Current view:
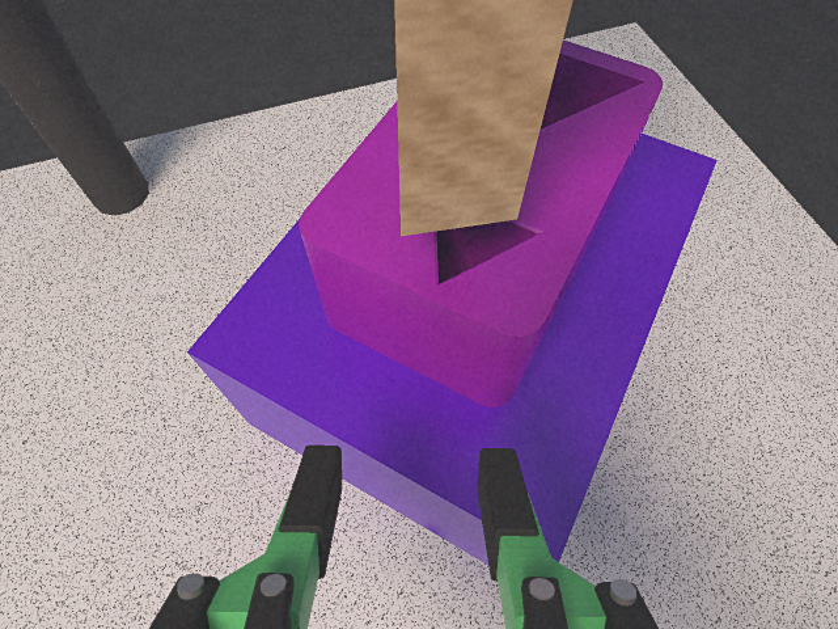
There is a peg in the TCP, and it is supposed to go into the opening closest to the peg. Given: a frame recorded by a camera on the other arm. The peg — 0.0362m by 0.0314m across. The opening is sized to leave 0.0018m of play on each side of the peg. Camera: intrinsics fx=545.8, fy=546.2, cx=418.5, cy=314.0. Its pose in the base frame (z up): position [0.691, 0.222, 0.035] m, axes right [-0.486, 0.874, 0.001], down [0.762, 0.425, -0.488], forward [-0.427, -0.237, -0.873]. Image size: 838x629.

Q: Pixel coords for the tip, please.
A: [452, 201]

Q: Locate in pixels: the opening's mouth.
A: [470, 232]

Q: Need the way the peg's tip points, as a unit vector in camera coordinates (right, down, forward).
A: [-0.01, 0.51, 0.86]

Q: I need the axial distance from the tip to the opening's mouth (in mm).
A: 25.9

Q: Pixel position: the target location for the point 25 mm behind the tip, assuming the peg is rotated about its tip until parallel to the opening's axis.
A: [457, 140]

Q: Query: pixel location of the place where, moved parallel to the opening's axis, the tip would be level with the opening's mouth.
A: [448, 250]

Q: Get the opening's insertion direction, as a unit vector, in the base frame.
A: [0.00, 0.00, -1.00]

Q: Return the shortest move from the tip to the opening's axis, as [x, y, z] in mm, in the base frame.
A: [-11.1, 3.4, 0.0]

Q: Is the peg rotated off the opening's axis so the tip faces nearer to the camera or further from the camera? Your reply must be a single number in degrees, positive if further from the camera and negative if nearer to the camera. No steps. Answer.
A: -1

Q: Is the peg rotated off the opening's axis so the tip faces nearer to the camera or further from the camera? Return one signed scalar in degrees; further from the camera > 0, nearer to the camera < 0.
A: -1

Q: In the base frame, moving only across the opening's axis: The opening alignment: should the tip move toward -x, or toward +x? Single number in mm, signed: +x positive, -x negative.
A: -11.1

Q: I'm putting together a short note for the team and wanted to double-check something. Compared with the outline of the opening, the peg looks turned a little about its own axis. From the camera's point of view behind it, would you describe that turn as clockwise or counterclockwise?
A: Clockwise

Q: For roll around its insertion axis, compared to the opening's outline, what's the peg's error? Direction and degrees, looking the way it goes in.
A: Clockwise 20°

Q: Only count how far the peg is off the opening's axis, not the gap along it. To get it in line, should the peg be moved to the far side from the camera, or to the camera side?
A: To the far side from the camera, 9.0 mm.
